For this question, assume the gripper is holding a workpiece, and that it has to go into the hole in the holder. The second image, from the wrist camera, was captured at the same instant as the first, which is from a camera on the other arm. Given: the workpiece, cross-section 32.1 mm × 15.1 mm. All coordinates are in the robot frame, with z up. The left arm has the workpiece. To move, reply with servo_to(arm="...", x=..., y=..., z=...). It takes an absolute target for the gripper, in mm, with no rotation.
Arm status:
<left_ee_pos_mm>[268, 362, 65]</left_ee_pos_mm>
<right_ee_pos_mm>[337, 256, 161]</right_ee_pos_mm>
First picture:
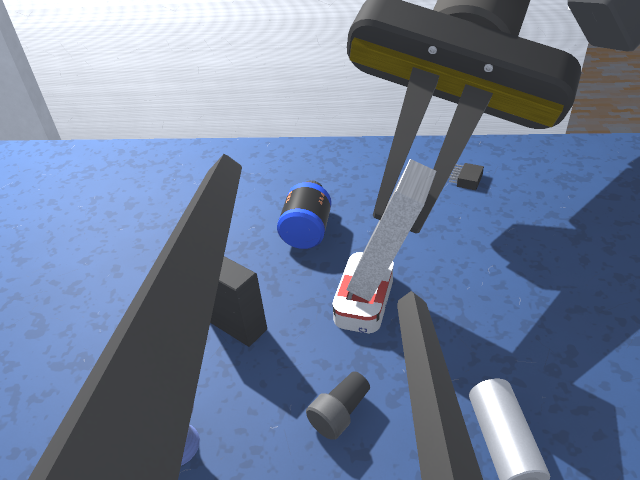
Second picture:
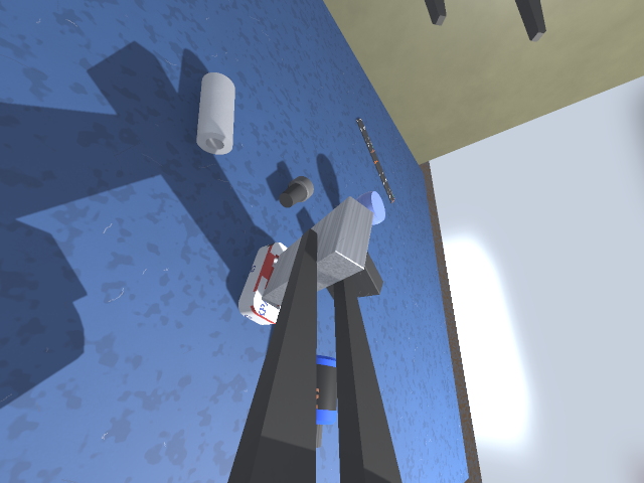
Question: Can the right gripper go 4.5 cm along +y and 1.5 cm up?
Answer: servo_to(arm="right", x=337, y=301, z=176)
